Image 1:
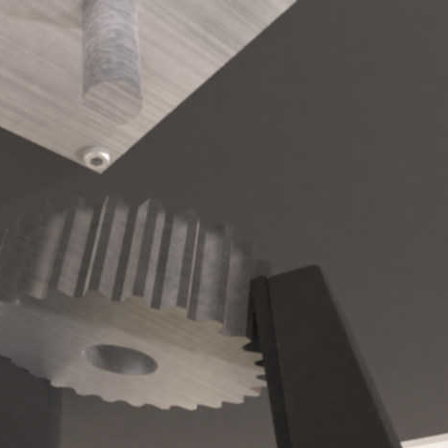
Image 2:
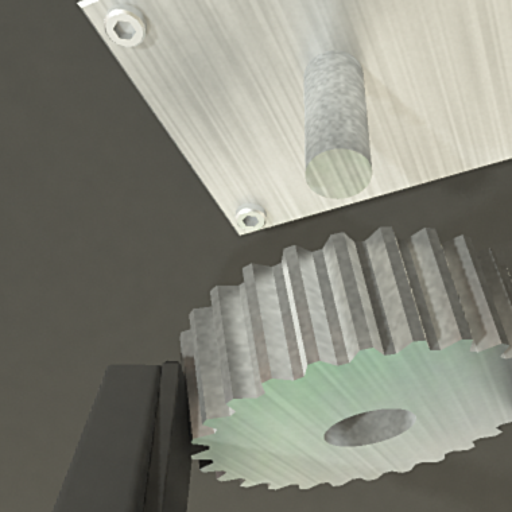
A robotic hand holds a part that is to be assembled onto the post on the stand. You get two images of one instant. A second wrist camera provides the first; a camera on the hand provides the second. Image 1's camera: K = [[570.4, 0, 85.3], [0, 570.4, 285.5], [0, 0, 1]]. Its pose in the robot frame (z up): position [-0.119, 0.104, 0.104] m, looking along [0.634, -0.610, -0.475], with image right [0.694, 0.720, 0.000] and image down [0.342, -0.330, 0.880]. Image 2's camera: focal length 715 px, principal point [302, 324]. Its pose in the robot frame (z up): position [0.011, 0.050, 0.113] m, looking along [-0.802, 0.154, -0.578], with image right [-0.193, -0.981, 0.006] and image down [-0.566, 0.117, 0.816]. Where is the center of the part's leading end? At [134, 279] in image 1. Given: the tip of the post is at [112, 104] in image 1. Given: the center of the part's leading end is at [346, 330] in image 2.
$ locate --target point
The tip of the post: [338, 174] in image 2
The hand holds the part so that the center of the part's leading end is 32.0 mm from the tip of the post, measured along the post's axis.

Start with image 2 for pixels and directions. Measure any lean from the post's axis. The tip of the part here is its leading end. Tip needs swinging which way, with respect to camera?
Away from the camera.
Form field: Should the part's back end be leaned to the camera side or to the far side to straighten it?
The back end should be leaned 6.4° to the camera side.
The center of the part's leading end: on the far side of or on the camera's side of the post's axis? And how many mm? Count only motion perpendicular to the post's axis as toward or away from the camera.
Camera's side, 4 mm
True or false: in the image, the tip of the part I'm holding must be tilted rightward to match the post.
True
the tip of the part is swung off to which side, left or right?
left
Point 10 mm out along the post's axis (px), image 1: [113, 149]
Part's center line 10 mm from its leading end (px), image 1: [123, 341]
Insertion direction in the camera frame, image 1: [0.00, -0.88, 0.48]
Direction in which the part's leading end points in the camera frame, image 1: [0.20, -0.87, 0.46]
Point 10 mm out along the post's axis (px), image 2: [341, 222]
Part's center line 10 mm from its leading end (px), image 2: [364, 405]
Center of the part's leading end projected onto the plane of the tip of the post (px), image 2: [337, 152]
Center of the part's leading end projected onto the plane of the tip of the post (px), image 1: [126, 119]
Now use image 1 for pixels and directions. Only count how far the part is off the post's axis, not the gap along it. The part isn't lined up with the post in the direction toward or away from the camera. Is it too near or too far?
Too far
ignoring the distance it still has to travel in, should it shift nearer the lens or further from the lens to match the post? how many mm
nearer the lens, 4 mm
